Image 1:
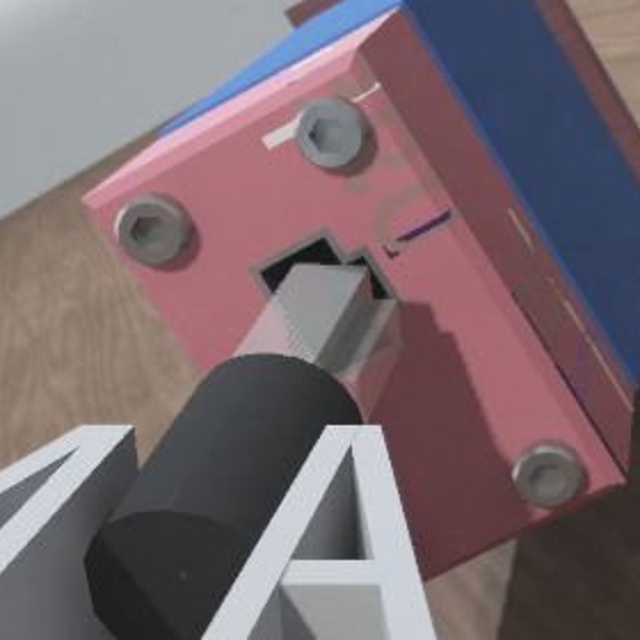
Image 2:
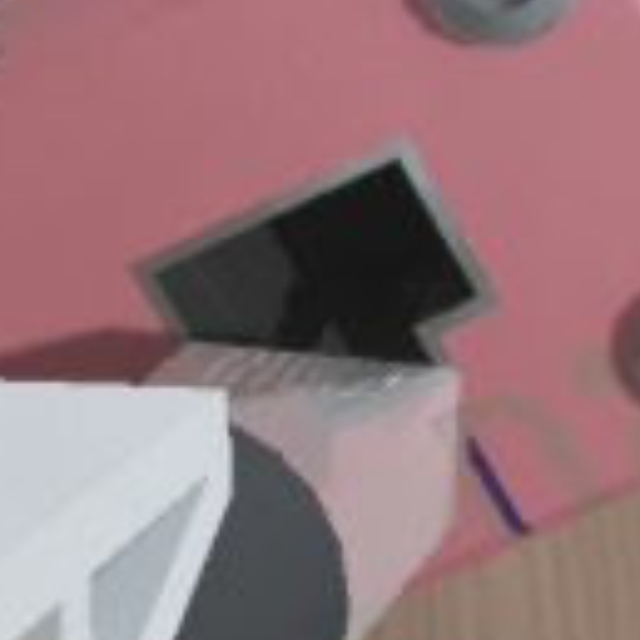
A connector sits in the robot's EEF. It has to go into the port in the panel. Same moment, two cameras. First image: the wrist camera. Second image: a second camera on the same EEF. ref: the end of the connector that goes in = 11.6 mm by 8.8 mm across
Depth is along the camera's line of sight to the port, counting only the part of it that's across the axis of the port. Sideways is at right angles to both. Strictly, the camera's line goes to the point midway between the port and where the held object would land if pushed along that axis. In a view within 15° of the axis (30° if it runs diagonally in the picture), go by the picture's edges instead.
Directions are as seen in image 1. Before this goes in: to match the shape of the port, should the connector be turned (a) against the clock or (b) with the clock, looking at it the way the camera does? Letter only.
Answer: a

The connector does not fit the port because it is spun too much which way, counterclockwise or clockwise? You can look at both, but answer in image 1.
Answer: clockwise

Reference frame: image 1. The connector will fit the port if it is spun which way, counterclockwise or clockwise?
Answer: counterclockwise

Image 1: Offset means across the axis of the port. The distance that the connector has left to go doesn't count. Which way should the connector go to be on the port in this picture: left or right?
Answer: left

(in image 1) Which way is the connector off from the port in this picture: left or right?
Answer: right

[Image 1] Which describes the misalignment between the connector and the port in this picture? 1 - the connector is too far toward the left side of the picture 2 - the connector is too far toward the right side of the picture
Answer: 2

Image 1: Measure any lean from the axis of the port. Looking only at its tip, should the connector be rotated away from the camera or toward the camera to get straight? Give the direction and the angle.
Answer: Away from the camera, 10°

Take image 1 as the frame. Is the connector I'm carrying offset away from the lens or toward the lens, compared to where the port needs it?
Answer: It's offset toward the lens.

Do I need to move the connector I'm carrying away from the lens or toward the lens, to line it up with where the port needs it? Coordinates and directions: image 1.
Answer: I need to move it away from the lens.
